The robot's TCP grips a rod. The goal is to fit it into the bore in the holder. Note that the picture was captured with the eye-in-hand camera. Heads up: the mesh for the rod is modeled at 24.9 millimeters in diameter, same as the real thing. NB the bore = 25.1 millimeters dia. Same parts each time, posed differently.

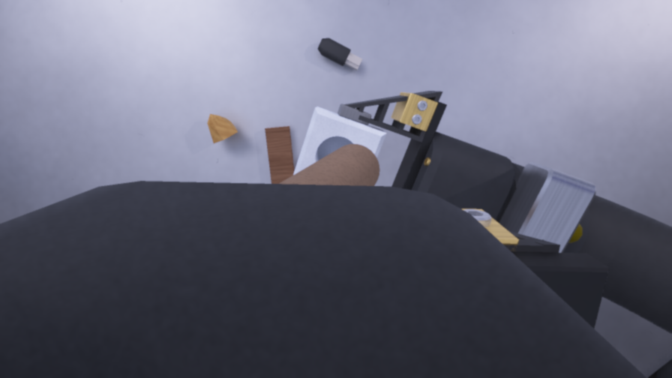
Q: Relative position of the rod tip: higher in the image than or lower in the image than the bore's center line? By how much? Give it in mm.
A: Higher, 0.3 mm
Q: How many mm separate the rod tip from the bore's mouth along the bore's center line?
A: Can't tell exactly from nearly end-on: probably 27 to 48 mm. A look from the side would settle it.

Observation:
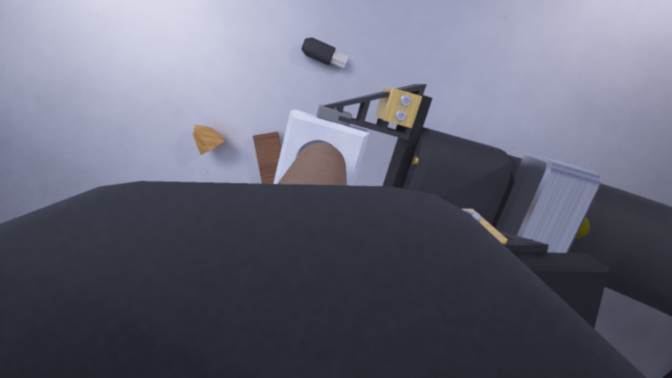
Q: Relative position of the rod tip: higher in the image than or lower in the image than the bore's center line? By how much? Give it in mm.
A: Higher, 1.0 mm
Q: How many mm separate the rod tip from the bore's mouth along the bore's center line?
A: Can't tell exactly from nearly end-on: probably 11 to 31 mm. A look from the side would settle it.

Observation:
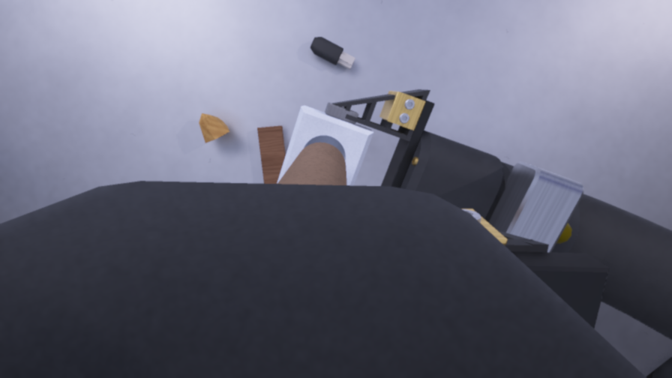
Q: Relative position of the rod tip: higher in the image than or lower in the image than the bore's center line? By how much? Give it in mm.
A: 0.0 mm
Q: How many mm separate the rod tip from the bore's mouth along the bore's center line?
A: Can't tell exactly from nearly end-on: probably 23 to 44 mm. A look from the side would settle it.

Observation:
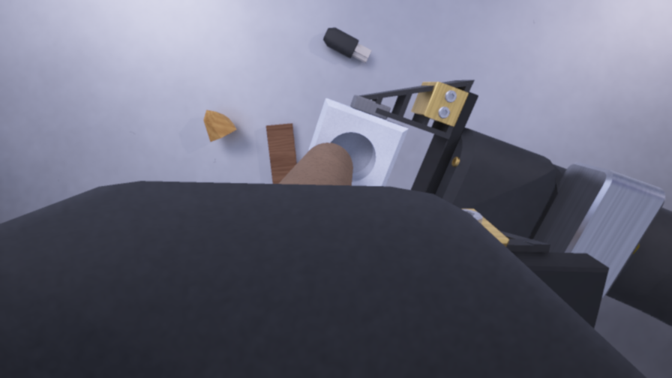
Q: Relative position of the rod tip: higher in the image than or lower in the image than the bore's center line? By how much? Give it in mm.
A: Lower, 4.5 mm
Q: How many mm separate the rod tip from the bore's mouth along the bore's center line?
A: Can't tell exactly from nearly end-on: probably 0 to 17 mm. A look from the side would settle it.

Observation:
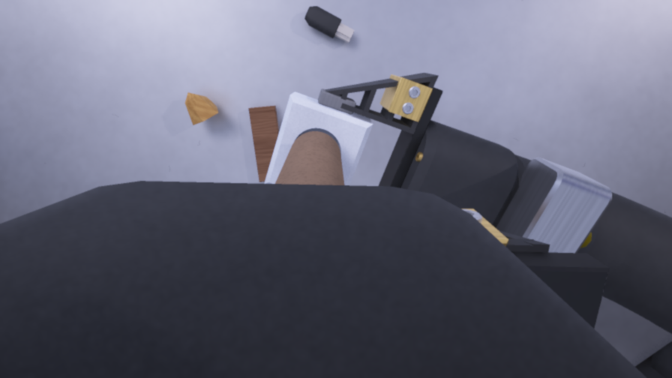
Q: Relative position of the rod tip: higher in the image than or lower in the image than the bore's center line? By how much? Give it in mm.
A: Higher, 0.1 mm
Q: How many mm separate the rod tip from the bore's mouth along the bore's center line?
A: Can't tell exactly from nearly end-on: probably 3 to 21 mm. A look from the side would settle it.

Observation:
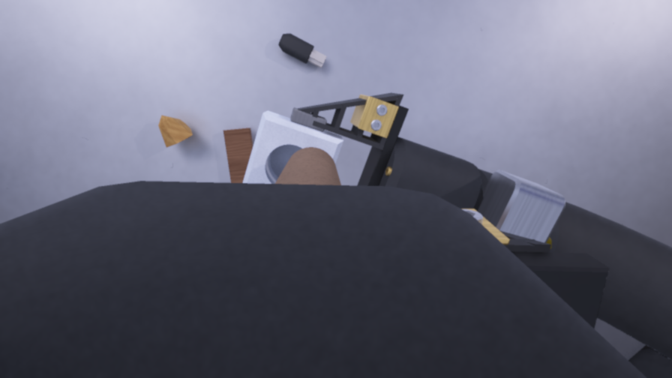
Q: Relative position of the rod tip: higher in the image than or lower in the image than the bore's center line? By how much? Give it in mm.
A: Higher, 0.2 mm
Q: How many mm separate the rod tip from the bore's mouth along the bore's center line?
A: Can't tell exactly from nearly end-on: probably 5 to 24 mm. A look from the side would settle it.

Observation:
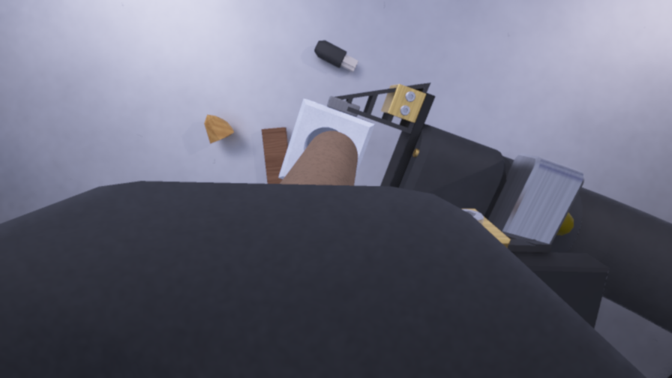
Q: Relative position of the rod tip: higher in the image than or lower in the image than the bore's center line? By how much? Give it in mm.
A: Higher, 0.6 mm
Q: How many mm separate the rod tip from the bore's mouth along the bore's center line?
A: Can't tell exactly from nearly end-on: probably 27 to 48 mm. A look from the side would settle it.

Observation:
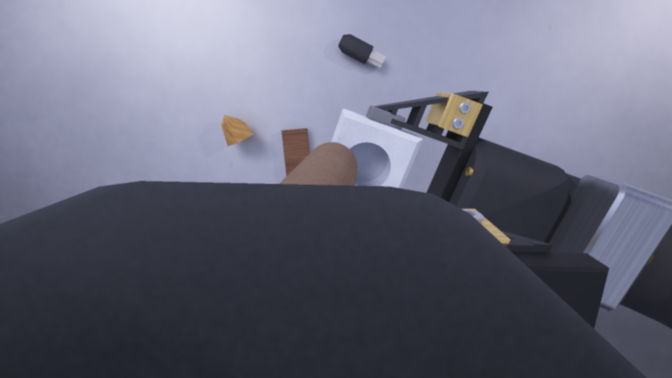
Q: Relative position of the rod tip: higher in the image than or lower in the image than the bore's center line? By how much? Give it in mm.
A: Higher, 1.3 mm
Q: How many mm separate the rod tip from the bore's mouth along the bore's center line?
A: Can't tell exactly from nearly end-on: probably 3 to 22 mm. A look from the side would settle it.
